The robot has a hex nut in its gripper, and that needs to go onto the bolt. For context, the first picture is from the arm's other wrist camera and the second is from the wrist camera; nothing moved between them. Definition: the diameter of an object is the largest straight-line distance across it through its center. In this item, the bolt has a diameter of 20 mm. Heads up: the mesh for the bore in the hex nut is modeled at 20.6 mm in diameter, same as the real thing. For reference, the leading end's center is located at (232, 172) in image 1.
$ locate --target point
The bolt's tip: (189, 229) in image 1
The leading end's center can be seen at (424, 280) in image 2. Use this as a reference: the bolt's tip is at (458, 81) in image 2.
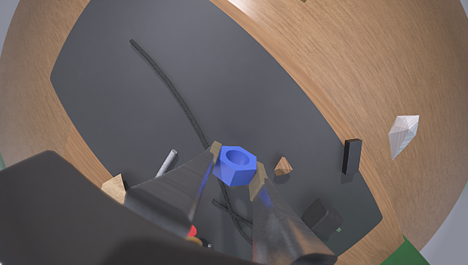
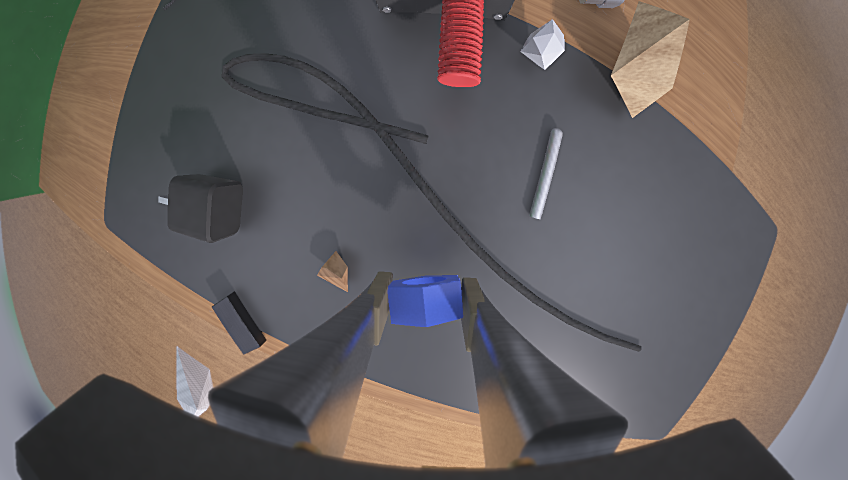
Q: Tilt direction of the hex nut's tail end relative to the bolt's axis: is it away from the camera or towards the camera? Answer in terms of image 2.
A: towards
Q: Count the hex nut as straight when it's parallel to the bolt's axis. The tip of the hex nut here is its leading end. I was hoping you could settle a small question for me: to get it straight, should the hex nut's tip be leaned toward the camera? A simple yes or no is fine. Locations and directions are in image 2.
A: Yes
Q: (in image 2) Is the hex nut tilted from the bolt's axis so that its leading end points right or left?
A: left
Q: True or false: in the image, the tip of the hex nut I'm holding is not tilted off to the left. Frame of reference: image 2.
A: False
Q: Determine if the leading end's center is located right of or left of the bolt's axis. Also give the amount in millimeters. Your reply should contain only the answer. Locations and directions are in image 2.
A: left, 9 mm
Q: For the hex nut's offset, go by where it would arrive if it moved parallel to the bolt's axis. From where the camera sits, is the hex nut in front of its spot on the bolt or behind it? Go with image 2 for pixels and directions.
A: in front
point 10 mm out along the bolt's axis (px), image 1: (191, 224)
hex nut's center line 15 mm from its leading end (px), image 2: (427, 311)
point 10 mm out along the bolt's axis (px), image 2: (457, 102)
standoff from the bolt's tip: 91 mm
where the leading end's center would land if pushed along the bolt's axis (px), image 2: (437, 78)
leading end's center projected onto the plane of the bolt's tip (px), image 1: (196, 234)
